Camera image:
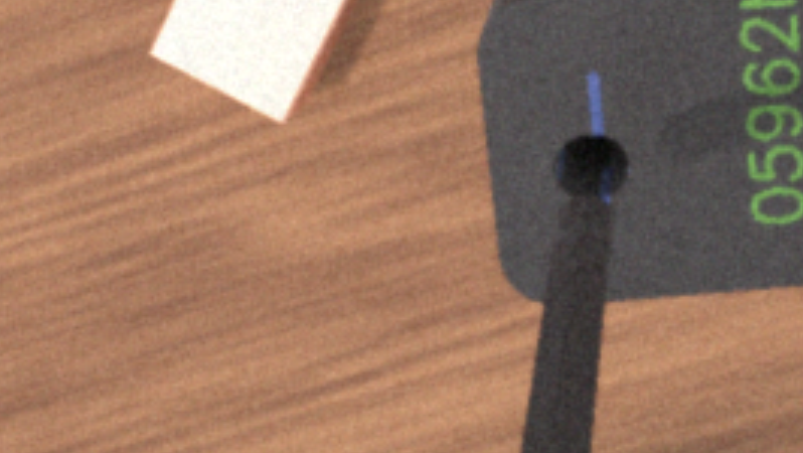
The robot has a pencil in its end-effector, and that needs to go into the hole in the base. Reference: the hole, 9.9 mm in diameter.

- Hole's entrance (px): [592, 168]
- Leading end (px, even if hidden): [586, 216]
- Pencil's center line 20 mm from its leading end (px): [574, 304]
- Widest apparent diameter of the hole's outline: 73 px
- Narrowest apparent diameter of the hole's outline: 65 px
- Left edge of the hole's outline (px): [556, 163]
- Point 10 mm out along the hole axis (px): [586, 205]
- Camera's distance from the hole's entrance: 22.9 cm
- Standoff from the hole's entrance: 11.2 mm
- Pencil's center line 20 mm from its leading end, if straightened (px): [572, 302]
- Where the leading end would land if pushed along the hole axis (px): [592, 174]

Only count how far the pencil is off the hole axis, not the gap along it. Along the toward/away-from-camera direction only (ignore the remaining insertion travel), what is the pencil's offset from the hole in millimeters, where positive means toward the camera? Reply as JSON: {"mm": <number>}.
{"mm": -1.0}
